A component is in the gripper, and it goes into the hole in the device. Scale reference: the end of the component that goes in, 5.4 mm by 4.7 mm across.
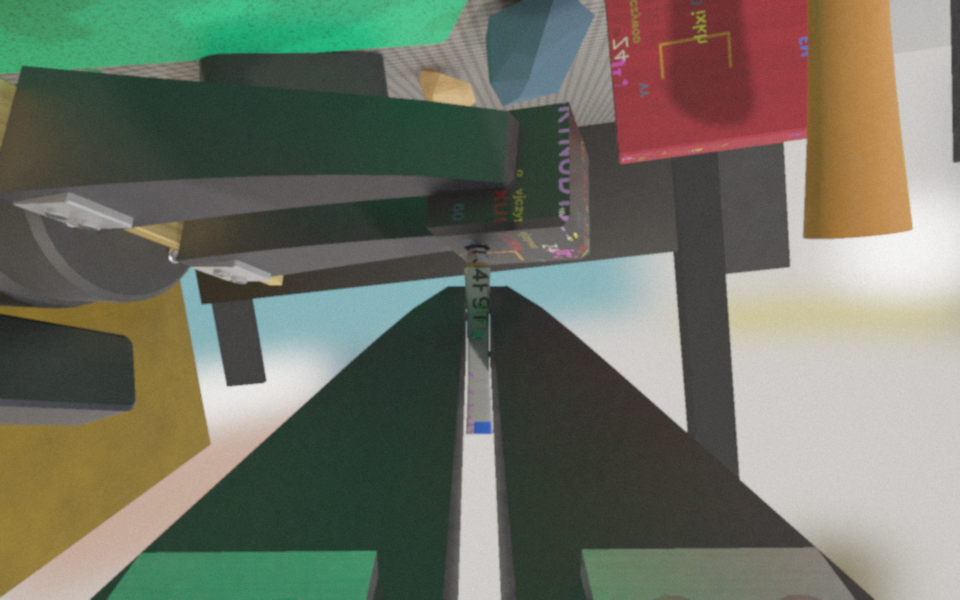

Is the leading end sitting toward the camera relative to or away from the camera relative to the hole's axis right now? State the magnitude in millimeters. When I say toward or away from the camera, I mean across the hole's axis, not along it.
Toward, 0.1 mm
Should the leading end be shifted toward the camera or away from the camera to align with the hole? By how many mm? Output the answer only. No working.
Away, 0.1 mm
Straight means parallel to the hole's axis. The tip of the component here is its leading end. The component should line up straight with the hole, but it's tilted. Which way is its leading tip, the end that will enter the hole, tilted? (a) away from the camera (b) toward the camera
b
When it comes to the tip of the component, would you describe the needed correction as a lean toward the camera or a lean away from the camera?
Away
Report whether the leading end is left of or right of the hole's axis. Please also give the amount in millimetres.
0.0 mm
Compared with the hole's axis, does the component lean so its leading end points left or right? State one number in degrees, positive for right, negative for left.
-2.2
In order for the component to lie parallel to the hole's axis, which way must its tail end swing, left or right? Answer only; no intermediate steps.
Left
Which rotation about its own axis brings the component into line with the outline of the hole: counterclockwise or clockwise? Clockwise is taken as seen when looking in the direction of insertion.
Counterclockwise
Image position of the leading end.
[477, 249]
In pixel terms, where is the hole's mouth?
[477, 248]
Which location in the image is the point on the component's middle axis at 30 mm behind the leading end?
[478, 387]
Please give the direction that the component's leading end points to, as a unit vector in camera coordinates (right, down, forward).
[-0.01, -0.99, 0.12]
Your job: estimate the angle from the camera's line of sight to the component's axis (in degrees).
78.8 degrees
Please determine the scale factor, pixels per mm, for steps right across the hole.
4.5
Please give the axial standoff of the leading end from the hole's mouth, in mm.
0.4 mm
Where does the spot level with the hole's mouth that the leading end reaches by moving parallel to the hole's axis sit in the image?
[477, 248]
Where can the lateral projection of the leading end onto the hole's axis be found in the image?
[477, 249]
